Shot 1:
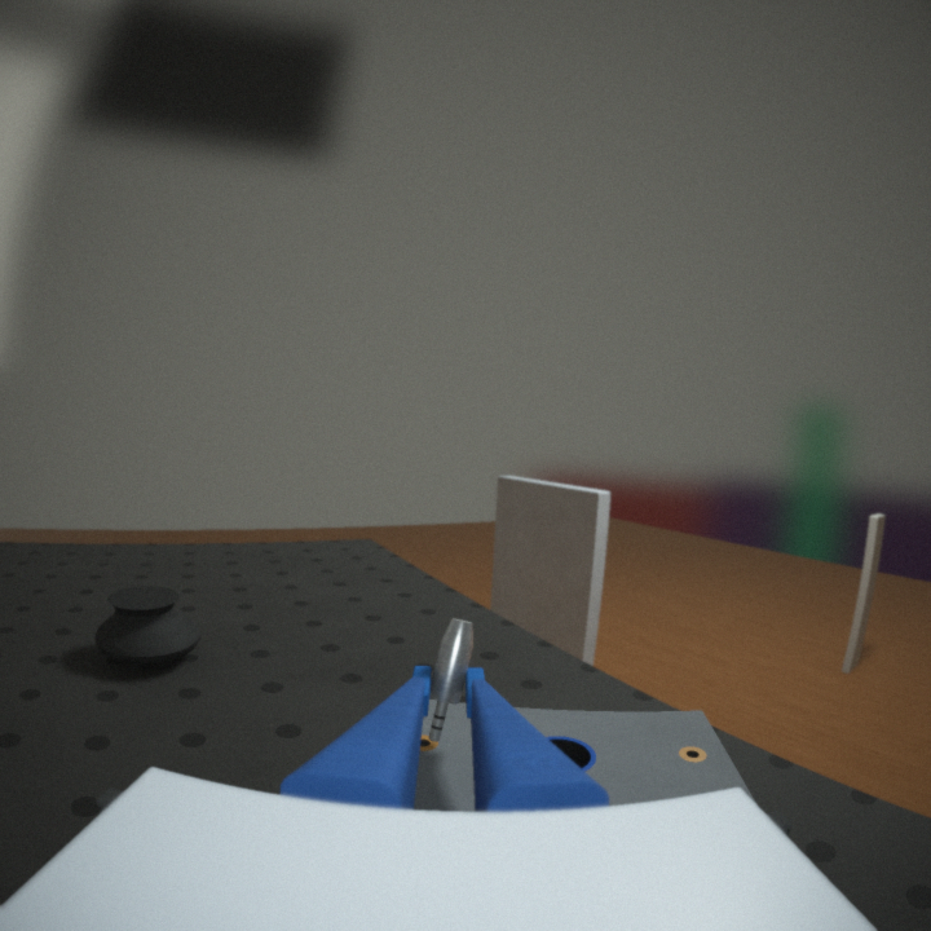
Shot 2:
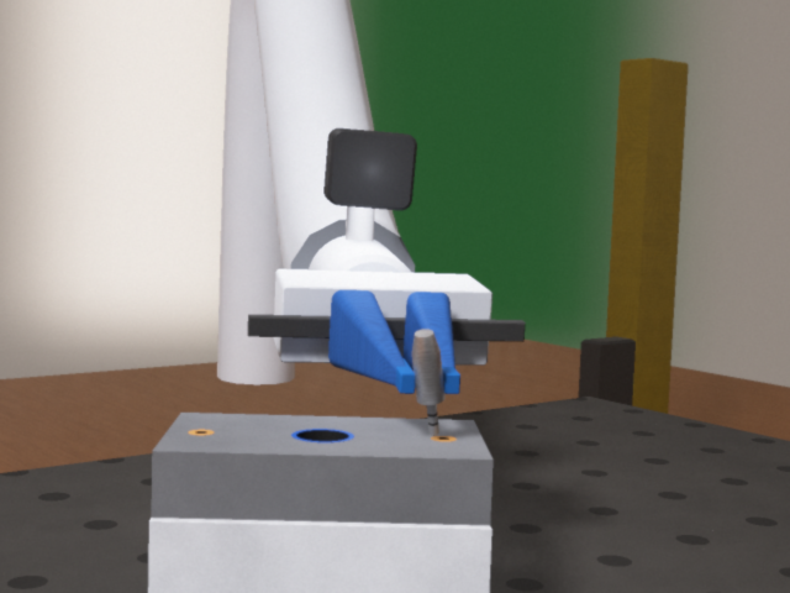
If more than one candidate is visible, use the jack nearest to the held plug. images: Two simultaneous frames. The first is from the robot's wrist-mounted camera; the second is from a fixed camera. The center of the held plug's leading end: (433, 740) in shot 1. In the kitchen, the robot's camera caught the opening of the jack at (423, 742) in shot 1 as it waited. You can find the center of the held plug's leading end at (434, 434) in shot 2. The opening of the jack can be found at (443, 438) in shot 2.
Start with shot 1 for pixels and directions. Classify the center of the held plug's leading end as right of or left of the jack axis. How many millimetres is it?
right, 3 mm

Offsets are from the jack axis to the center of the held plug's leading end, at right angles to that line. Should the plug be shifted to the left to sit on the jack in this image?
Yes

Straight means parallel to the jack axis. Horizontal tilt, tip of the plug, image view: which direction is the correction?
Right

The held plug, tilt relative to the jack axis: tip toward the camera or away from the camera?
toward
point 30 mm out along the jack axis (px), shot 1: (425, 657)
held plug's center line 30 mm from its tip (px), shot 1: (455, 649)
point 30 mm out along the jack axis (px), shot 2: (446, 353)
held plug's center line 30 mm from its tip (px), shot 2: (426, 356)
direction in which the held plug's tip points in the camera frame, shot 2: [0.10, 0.92, 0.39]
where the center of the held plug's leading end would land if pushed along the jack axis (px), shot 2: (434, 438)
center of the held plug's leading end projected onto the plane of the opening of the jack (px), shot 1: (433, 744)

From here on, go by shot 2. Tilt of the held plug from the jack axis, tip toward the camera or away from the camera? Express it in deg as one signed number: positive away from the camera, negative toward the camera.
18

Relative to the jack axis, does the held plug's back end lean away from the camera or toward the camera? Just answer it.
toward
